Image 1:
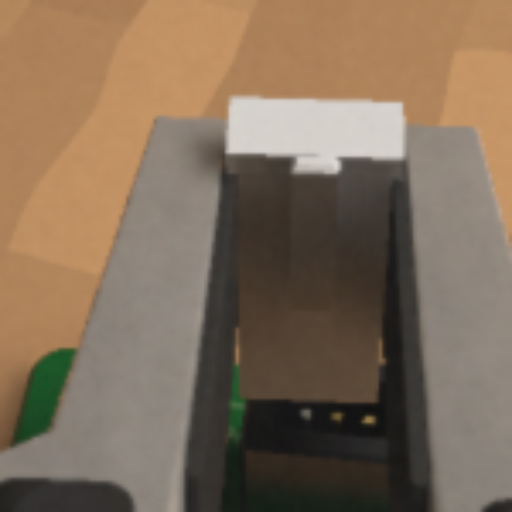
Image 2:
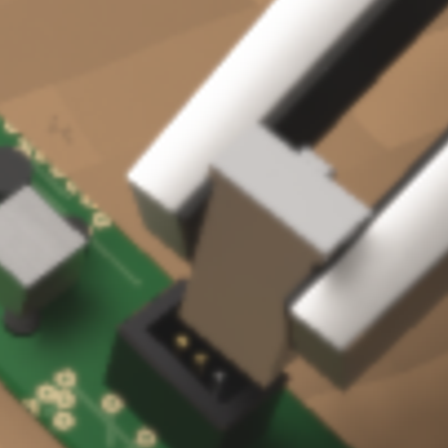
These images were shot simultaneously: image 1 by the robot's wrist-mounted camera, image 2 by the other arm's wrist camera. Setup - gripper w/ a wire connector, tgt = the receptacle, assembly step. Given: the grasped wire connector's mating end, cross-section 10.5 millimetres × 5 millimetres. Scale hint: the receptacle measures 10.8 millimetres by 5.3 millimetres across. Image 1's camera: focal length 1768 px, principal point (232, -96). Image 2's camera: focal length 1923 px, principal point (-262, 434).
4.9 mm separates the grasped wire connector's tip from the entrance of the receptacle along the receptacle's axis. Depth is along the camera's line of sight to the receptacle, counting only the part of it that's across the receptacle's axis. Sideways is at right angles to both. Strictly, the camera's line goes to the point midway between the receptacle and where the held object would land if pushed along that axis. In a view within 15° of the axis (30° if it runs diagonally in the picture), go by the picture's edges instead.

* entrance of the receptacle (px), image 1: (338, 405)
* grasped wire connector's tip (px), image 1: (308, 376)
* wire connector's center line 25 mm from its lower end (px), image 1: (315, 142)
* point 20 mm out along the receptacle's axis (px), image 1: (345, 239)
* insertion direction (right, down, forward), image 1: [0.01, 0.78, 0.63]
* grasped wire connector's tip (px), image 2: (239, 336)
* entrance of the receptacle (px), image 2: (203, 350)
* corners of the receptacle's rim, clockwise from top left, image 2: (143, 328), (184, 297), (264, 373), (223, 405)
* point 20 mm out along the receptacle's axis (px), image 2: (242, 241)
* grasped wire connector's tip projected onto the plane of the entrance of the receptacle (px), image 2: (229, 360)
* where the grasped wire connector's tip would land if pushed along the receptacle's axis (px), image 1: (307, 414)
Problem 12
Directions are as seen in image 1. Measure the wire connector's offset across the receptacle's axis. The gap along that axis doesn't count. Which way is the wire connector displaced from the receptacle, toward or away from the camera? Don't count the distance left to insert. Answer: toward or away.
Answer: toward
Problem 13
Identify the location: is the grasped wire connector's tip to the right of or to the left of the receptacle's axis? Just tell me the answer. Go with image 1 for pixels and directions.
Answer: left
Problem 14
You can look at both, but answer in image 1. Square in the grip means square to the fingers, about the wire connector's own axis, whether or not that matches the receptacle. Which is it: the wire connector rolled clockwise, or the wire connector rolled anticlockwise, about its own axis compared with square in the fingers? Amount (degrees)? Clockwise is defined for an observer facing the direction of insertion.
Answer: anticlockwise, 0.3°
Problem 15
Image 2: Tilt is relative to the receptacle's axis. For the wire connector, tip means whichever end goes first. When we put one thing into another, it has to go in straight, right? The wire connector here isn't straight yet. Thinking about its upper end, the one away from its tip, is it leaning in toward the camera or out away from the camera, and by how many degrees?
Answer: In toward the camera, 2.1 degrees.
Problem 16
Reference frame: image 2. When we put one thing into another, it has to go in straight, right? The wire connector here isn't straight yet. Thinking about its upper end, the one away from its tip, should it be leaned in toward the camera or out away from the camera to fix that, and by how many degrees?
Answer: Out away from the camera, 2.1 degrees.
